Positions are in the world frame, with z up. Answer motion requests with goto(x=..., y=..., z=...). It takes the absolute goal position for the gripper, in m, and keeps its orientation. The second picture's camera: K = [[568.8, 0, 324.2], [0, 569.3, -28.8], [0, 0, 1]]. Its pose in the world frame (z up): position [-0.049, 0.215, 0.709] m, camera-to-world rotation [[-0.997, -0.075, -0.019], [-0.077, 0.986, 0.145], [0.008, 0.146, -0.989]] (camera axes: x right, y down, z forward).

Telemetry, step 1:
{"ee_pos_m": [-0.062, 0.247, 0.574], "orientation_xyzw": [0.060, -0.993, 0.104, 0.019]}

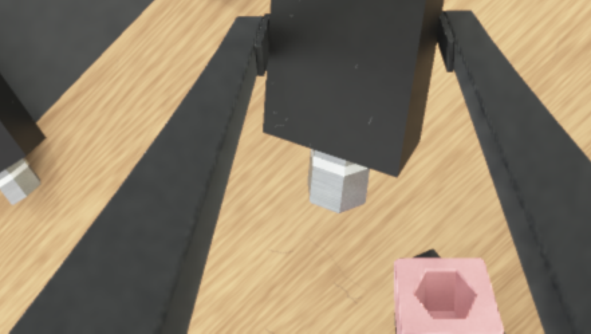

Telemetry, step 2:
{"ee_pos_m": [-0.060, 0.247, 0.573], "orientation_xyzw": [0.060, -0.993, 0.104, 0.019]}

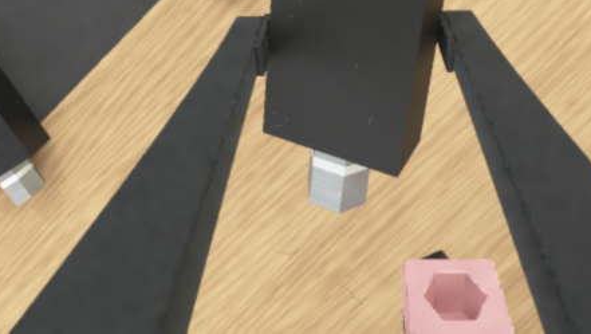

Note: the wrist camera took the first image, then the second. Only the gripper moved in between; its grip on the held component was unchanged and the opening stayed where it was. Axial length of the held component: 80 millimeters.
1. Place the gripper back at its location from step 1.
goto(x=-0.062, y=0.247, z=0.574)
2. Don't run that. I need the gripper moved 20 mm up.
goto(x=-0.060, y=0.247, z=0.593)
